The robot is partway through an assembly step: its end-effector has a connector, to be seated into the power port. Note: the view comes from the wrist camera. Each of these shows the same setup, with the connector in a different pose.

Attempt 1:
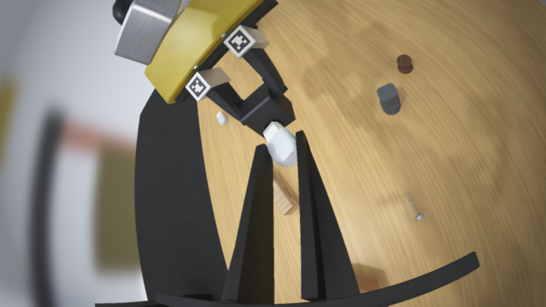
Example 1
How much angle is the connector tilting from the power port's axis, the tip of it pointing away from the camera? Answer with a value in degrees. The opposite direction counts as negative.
13

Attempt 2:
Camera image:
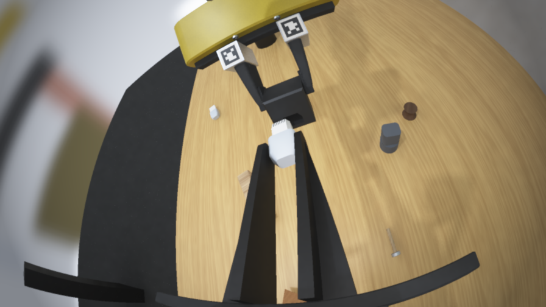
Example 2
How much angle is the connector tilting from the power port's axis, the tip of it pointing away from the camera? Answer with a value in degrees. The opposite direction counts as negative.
2

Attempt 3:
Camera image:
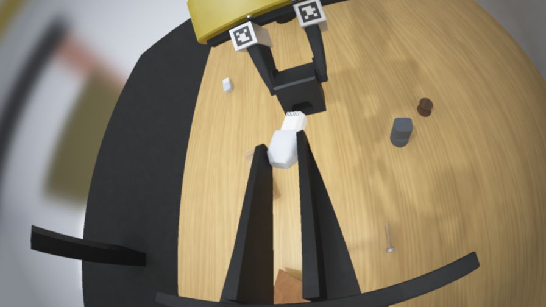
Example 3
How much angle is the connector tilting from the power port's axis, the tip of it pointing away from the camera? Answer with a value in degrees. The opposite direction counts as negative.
-14

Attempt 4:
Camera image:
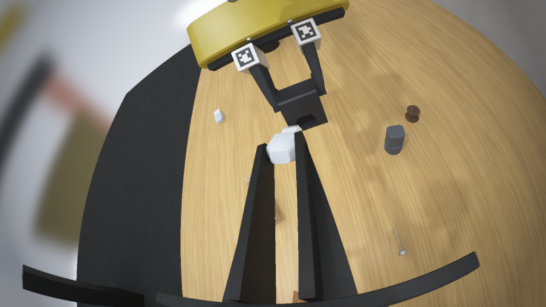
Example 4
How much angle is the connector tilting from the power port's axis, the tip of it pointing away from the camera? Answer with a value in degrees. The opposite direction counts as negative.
13

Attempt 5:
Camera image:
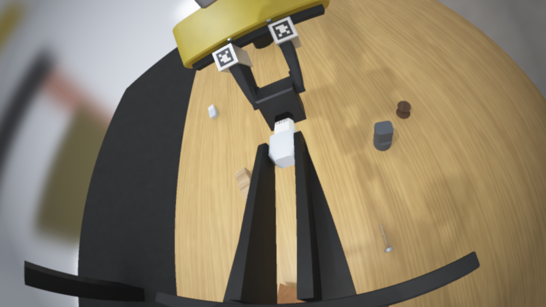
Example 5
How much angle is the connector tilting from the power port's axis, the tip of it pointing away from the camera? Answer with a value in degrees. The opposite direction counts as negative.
0

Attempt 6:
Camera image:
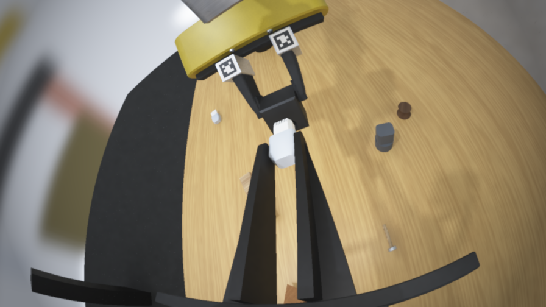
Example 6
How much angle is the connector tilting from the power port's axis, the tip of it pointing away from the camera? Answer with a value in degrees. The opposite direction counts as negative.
0

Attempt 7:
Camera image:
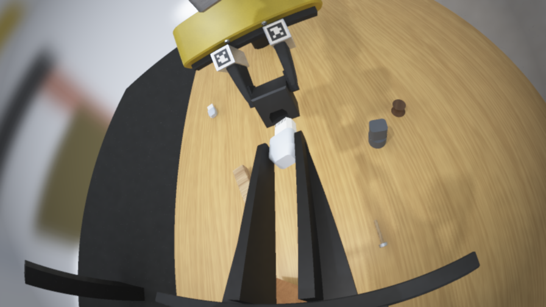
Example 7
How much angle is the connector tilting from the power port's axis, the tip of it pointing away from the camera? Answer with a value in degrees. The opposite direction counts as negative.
0
